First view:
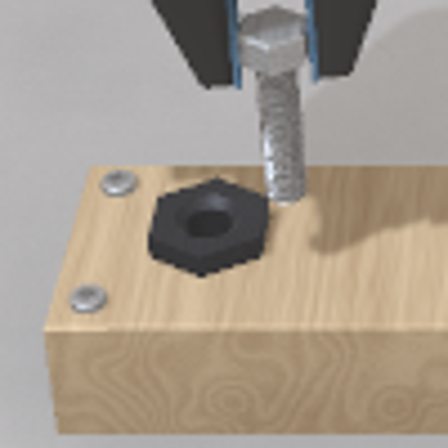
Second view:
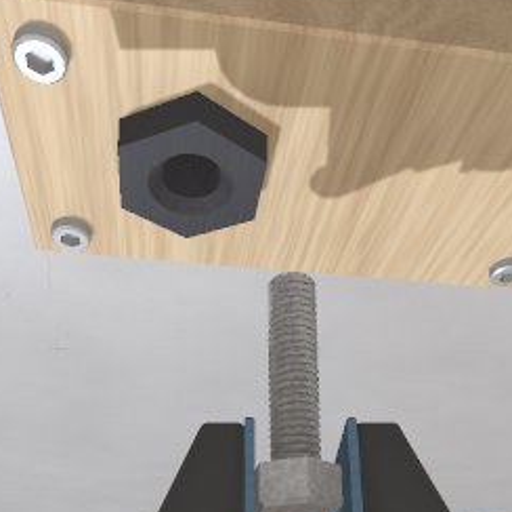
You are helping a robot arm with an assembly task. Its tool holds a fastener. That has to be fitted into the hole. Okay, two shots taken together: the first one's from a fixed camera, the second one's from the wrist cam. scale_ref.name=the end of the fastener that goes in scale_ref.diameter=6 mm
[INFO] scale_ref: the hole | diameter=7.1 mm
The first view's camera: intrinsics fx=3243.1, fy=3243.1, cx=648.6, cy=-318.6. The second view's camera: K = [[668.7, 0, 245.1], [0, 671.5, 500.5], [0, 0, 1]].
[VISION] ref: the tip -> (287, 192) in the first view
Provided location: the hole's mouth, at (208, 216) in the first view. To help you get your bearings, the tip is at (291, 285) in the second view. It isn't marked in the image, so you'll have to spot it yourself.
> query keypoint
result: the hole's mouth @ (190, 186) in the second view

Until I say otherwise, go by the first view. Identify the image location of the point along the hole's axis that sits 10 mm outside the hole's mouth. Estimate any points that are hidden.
(202, 160)
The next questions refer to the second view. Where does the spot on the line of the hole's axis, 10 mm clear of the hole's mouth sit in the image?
(189, 261)
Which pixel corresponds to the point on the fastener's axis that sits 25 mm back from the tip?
(296, 480)
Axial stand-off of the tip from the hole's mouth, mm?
8.3 mm
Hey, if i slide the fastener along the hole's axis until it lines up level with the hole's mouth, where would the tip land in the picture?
(289, 226)
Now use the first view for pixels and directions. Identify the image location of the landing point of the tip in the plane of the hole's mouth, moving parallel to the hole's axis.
(291, 239)
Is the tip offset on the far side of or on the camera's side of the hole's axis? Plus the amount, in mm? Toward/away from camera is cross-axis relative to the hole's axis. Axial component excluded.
Camera's side, 7.6 mm
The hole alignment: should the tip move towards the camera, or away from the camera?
Away
